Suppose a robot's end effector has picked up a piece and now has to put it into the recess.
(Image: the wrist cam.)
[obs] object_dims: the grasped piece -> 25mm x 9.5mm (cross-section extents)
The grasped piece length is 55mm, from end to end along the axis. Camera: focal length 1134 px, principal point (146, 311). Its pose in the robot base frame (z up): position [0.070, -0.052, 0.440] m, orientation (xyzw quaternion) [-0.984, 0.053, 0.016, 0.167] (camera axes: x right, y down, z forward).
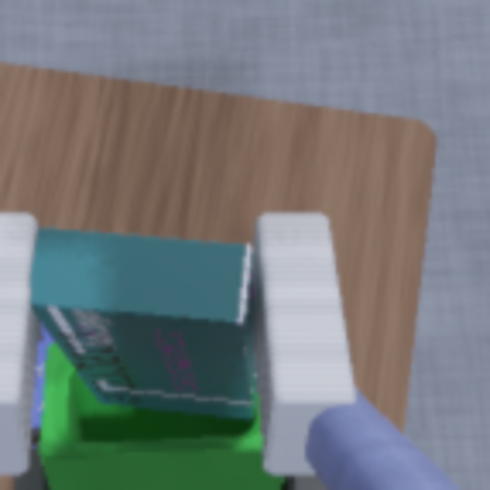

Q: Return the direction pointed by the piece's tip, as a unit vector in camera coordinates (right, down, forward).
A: [0.11, 0.28, 0.95]

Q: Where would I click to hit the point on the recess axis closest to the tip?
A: (158, 380)

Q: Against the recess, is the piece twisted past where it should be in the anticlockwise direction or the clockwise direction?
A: clockwise

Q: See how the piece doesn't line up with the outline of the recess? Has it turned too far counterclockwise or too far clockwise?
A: clockwise

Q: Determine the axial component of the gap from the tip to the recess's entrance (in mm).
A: 3.6 mm

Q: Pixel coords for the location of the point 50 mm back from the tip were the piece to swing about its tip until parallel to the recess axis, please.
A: (156, 157)

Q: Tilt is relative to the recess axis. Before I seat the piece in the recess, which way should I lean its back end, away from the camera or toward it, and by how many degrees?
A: Away from the camera, by 21 degrees.

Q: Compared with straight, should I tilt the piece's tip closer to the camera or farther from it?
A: Closer to the camera.

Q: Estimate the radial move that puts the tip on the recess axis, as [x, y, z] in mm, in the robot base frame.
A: [-3.1, 0.8, -0.3]

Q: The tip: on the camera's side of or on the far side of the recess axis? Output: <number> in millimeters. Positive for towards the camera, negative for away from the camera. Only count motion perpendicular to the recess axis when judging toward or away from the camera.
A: 0.8

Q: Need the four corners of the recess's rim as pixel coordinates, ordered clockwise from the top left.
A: (67, 358), (252, 349), (257, 428), (63, 437)

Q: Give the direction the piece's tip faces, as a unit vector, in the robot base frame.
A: [0.07, 0.04, -1.00]

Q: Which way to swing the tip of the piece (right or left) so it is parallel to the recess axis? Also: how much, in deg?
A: Left, 4°

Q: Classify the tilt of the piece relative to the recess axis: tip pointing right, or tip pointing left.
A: Right

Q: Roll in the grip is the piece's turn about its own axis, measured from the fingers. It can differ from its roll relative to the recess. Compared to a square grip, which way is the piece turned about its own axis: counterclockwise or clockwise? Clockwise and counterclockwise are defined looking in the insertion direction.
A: Clockwise

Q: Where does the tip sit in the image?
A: (178, 382)

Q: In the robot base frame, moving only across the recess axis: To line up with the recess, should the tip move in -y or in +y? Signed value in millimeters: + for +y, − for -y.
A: 0.8

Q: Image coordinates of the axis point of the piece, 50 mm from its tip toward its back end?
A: (142, 288)

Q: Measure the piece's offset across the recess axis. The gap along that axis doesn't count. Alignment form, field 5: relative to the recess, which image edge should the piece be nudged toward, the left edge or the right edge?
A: Left edge

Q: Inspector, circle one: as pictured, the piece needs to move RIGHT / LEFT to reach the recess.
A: Left

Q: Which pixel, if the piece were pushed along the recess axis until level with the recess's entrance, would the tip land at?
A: (179, 394)

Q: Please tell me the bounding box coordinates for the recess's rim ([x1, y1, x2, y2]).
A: [63, 349, 257, 437]
